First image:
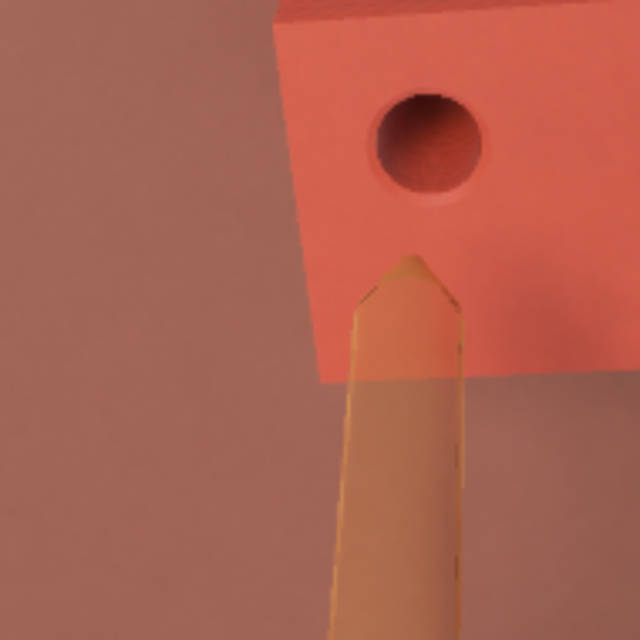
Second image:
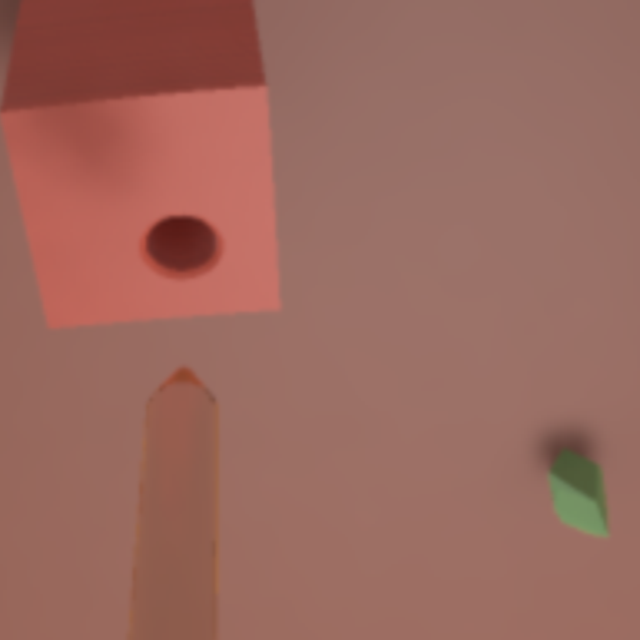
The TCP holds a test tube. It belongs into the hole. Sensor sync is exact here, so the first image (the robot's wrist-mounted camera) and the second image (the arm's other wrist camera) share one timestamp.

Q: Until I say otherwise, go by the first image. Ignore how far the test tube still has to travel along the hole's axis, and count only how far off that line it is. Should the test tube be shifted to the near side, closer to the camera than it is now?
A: No
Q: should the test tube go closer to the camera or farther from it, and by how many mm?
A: farther from the camera, 1 mm
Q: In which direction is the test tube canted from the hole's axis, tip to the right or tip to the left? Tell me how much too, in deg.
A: Left, 3°
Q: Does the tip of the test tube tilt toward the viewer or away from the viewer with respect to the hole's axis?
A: Toward
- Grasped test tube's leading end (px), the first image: [411, 265]
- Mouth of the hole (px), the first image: [428, 149]
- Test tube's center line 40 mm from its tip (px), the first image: [398, 548]
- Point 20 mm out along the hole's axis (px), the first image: [416, 234]
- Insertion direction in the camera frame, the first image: [0.09, -0.65, 0.75]
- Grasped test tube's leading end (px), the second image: [184, 373]
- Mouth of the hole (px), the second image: [181, 247]
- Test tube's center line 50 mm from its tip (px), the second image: [173, 621]
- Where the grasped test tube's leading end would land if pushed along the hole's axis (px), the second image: [181, 254]
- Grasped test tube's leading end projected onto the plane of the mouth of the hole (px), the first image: [429, 136]
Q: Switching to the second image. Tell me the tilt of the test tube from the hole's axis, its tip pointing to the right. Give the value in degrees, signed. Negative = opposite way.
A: +2
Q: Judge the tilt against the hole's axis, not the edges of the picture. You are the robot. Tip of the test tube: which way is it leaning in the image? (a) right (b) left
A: a
